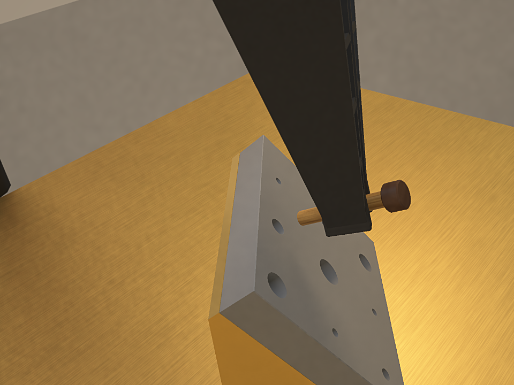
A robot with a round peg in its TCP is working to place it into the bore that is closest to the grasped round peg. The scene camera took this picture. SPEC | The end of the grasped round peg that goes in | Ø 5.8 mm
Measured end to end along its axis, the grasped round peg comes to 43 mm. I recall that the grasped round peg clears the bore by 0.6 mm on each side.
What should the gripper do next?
Tilt the round peg's back end 16.9 deg up in the image and 14.2 deg farther from the camera, pivoting on its tip. Move the round peg 2 mm up in the image and 1 mm closer to the camera. Then guide it straight in.
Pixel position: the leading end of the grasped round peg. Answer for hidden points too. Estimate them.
(301, 218)
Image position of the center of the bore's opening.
(278, 226)
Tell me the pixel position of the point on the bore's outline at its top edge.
(272, 219)
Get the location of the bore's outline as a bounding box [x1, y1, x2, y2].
[272, 218, 283, 234]
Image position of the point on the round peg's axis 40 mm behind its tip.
(397, 195)
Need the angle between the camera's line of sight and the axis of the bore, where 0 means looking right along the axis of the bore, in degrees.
65.2 deg
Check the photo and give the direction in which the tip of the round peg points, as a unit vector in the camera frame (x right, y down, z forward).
[-0.75, 0.22, 0.62]
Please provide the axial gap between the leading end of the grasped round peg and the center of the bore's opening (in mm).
10 mm
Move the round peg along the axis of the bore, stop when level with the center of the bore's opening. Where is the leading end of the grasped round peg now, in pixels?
(282, 231)
